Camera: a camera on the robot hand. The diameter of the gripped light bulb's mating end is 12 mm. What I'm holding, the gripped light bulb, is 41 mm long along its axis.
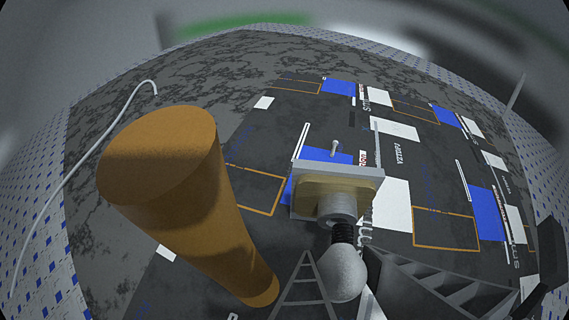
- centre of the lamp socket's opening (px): x=337, y=222
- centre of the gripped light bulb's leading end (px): x=342, y=226
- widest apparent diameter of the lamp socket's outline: 22 px
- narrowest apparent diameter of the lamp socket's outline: 10 px
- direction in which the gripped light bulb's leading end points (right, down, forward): [0.19, -0.70, 0.69]
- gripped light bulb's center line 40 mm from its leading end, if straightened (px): x=340, y=301
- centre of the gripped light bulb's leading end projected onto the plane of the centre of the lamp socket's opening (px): x=342, y=220
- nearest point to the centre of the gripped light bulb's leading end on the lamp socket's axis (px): x=337, y=229

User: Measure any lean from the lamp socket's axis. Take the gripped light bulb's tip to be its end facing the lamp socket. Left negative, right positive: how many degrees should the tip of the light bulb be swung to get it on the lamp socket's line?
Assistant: -2°

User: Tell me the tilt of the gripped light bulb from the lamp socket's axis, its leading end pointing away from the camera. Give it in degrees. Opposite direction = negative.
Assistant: 1

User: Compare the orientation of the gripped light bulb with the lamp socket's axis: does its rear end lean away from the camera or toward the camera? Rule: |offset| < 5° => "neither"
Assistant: neither

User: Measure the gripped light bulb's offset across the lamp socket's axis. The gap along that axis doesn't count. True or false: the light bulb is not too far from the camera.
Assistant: True
